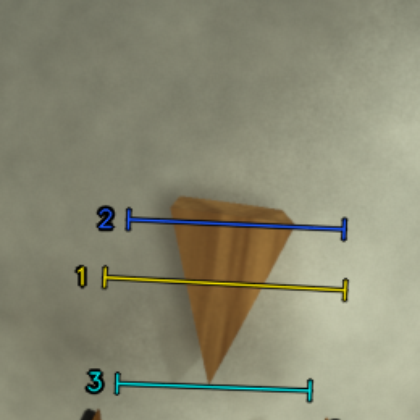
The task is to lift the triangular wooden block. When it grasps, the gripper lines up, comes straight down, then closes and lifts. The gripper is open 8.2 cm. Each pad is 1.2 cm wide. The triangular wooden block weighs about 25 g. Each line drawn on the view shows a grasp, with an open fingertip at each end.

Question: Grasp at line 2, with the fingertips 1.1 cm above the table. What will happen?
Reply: It's held firmly, and lifts cleanly.
